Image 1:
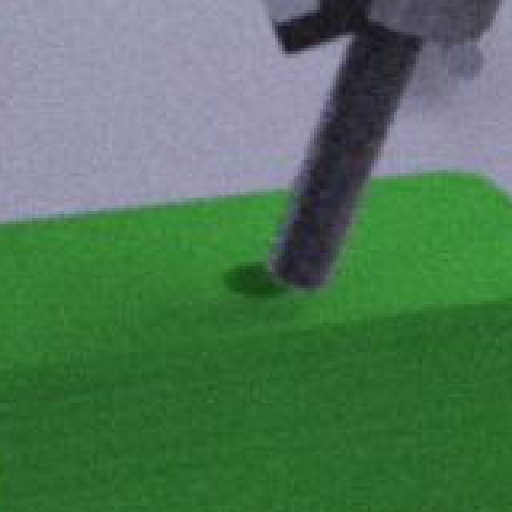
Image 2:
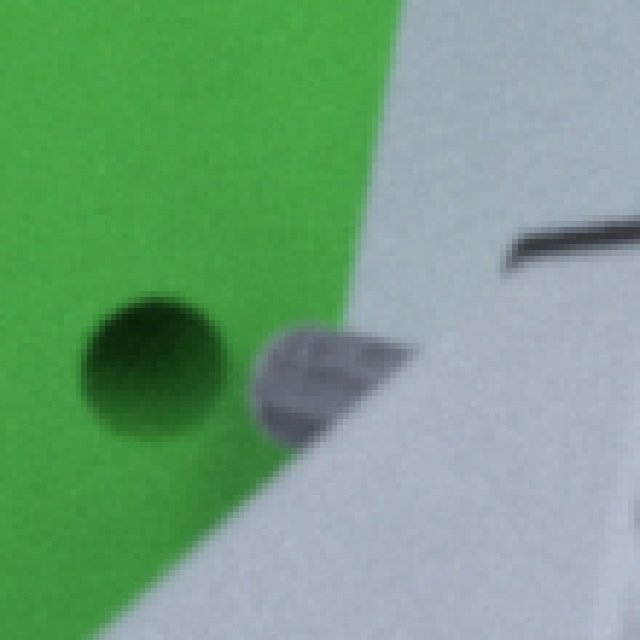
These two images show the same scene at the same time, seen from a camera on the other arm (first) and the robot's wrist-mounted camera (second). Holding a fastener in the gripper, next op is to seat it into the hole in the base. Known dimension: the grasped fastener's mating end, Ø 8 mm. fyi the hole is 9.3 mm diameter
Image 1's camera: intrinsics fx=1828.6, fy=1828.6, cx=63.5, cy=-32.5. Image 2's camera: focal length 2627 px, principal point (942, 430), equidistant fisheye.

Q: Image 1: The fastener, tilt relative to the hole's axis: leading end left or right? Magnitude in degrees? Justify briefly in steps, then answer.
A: Leading end at (295, 271)
30 mm back along its center line: (379, 58)
If it were straight, that would be at (302, 27)
The difference has a component of 76.9 px right
At about 9.1 px/mm, that's 76.9 / 9.1 = 8.5 mm
Its rear end leans asin(8.5 / 30) = 16° that way, so its leading end points left
So: 16 degrees left
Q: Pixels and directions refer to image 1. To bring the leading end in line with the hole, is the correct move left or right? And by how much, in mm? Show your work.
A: Leading end at (295, 271), hole at (259, 280)
Gap along the axis ≈ 4.6 mm
Pushed straight in, it lands at (294, 307)
Its miss has a component of 35.9 px right
Scale that way ≈ 8.42 px/mm
Offset = 35.9 / 8.42 = 4.3 mm
So: 4.3 mm left
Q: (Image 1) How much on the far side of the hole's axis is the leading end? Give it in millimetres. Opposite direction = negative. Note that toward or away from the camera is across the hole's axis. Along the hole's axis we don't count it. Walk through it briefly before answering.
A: Image 1: leading end at (295, 271), hole at (259, 280)
Image 2: leading end at (303, 385), hole at (154, 370)
Let g be the gap along the axis, d the offset away from image 1's camera, and s the offset to the right in image 1
s ≈ 4.3 mm
In image 1 it looks 1.1 mm out along the axis: 0.9 g + 0.43 d = 1.1
In image 2 it looks 5.4 mm out along the axis: 0.37 g - 0.8 d - 0.47 s = 5.4
Solving: g = 4.6 mm, d = -7.1 mm
So: -7.1
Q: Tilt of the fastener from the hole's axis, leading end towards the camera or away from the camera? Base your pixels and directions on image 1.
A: away
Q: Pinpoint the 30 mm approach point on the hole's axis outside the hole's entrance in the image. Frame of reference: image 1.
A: (264, 45)
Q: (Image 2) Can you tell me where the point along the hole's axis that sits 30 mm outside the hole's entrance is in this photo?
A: (266, 559)
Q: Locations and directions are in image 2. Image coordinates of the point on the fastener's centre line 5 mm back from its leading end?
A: (346, 398)
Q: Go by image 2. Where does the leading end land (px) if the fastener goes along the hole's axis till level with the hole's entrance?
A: (285, 361)
